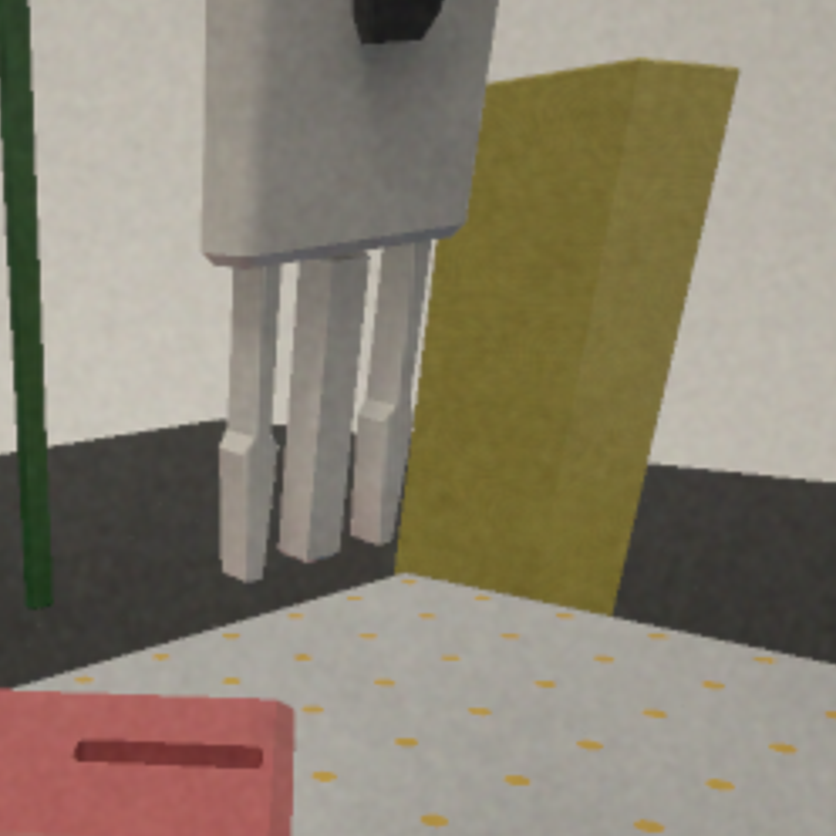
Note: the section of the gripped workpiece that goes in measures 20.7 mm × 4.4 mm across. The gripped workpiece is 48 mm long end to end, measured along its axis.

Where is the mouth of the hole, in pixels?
[166, 753]
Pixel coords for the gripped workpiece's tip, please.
[308, 555]
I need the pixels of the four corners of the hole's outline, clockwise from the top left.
[78, 738], [263, 746], [261, 769], [70, 760]
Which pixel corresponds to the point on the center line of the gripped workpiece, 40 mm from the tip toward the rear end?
[352, 50]
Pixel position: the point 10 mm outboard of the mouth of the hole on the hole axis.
[168, 674]
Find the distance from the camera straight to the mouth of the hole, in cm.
12.6 cm
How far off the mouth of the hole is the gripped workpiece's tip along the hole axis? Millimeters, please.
24 mm
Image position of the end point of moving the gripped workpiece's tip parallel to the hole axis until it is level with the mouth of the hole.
[289, 763]
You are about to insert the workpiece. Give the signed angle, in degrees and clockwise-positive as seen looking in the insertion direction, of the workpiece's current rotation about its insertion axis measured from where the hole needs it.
-40°
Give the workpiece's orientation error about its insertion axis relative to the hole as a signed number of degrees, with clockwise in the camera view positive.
-40°
